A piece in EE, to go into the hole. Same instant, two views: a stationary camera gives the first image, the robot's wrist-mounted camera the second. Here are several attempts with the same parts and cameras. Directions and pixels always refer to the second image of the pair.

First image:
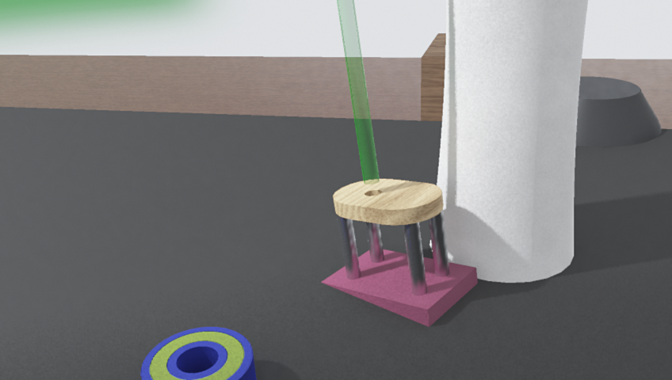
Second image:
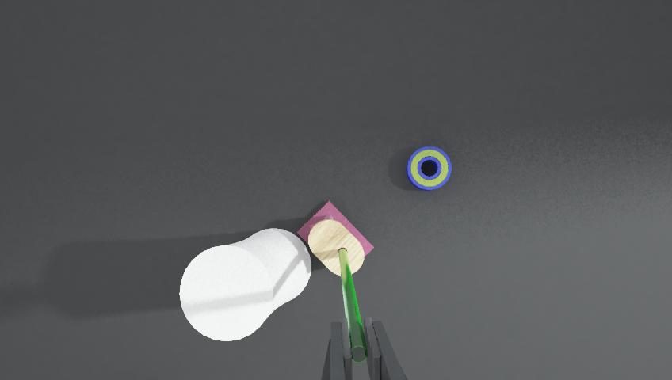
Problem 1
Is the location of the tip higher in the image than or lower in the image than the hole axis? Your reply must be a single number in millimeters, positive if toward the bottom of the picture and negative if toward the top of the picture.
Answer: 0

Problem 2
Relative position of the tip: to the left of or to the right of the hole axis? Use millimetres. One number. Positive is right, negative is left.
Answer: 0

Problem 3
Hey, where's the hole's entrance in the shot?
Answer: [342, 252]

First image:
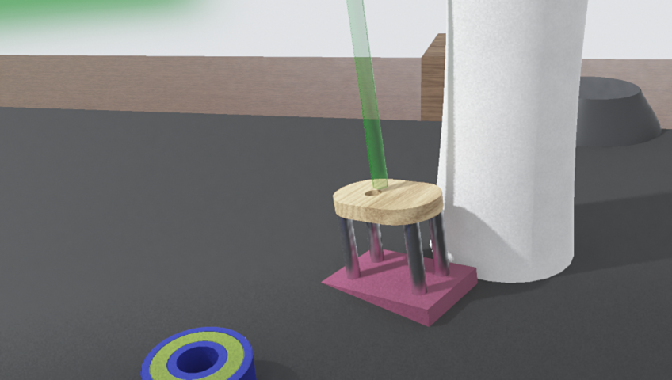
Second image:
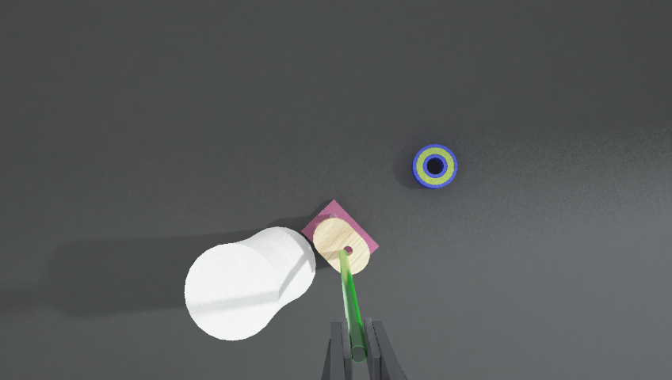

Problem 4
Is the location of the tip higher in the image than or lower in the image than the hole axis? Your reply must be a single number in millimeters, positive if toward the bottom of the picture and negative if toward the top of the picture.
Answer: 2

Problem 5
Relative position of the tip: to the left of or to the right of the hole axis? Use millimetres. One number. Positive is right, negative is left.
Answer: -3

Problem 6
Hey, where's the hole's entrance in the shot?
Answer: [347, 250]

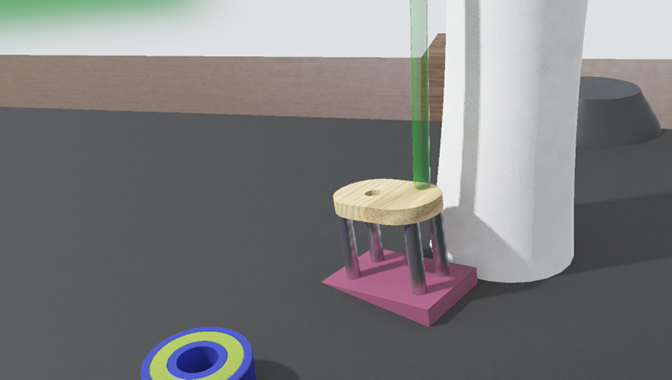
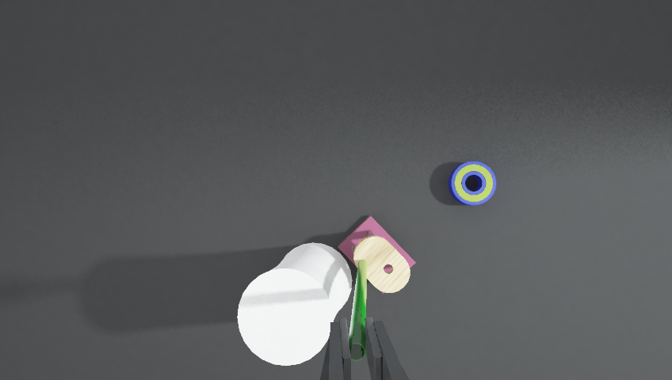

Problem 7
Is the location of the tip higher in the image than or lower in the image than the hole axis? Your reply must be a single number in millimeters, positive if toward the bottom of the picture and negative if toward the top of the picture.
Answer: -3

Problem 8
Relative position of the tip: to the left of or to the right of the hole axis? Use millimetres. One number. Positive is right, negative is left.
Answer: -16

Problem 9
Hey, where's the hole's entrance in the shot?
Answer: [388, 269]

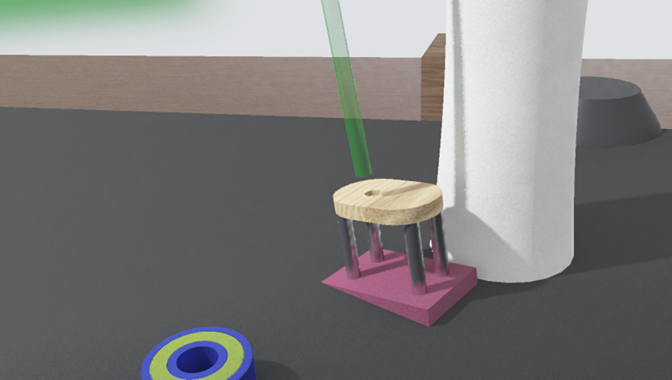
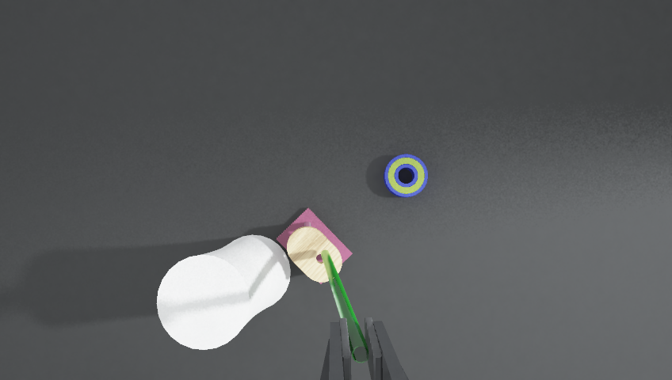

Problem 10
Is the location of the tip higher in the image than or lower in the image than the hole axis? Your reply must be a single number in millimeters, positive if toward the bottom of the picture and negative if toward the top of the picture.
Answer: -5

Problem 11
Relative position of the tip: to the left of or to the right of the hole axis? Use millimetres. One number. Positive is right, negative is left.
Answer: 3

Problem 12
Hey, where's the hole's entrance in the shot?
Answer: [320, 258]

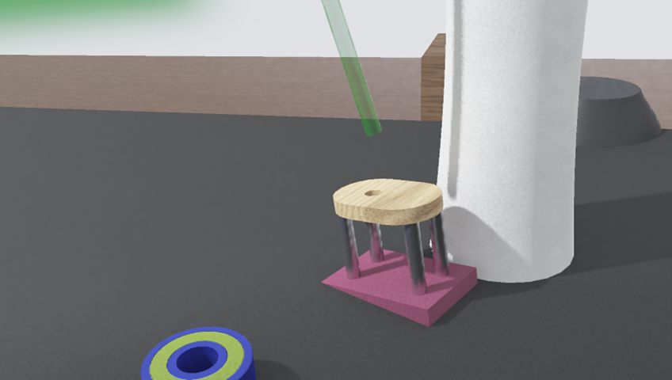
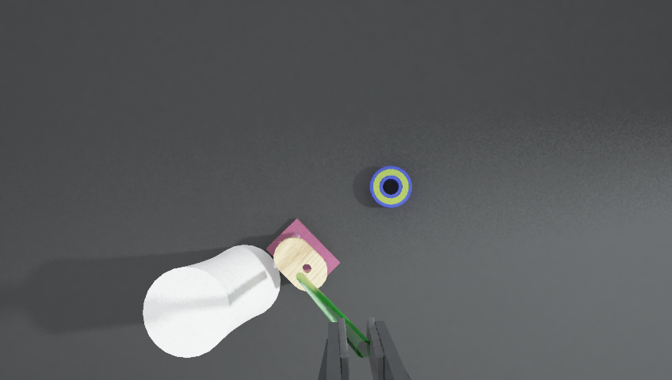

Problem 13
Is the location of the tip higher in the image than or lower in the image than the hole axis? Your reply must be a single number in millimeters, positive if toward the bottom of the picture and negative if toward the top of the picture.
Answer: 0

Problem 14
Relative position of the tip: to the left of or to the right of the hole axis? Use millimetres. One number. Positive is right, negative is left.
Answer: -3

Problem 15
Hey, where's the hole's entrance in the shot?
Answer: [306, 268]
